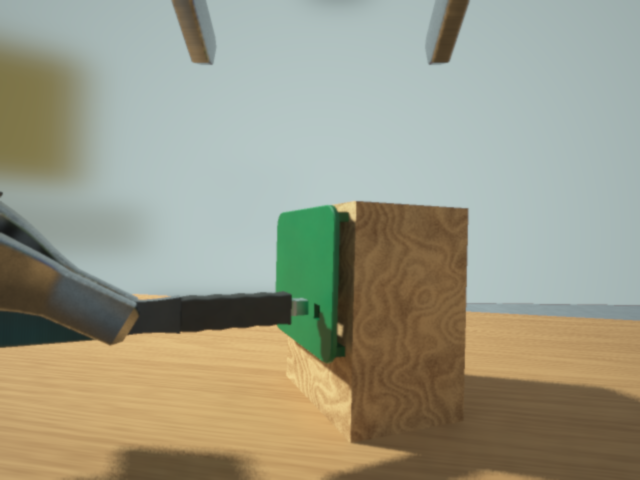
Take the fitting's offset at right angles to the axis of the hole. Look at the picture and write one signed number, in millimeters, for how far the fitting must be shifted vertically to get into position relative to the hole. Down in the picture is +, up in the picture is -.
+1.9 mm

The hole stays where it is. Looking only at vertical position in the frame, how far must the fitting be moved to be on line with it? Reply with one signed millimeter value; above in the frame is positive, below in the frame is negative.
-1.9 mm

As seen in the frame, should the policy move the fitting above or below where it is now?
Below

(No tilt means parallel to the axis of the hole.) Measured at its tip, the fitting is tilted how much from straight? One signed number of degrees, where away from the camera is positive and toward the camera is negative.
+3°

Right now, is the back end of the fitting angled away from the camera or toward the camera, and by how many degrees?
Toward the camera, 3 degrees

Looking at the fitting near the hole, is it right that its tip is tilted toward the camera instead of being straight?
No
